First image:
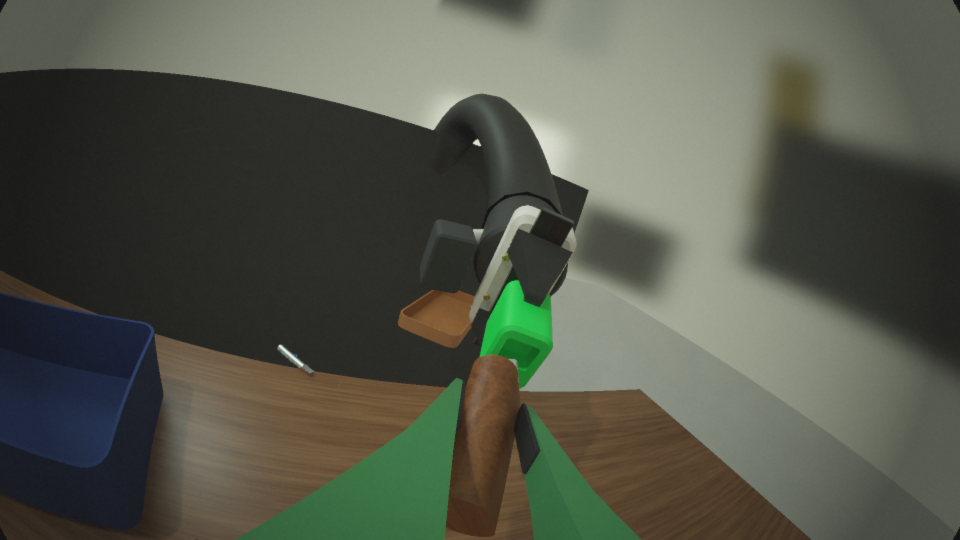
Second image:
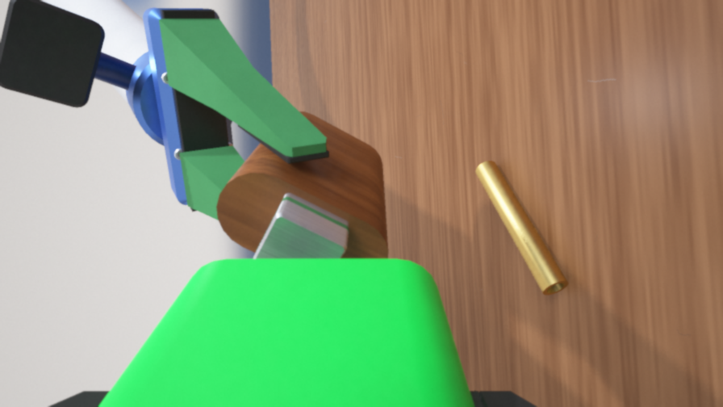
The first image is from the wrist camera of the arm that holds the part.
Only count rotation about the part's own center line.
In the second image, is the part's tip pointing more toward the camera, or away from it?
toward
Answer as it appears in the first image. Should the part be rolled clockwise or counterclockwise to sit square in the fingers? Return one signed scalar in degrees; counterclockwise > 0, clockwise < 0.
-28.0
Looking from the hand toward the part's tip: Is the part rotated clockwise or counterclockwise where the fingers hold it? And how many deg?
28.0 deg counterclockwise
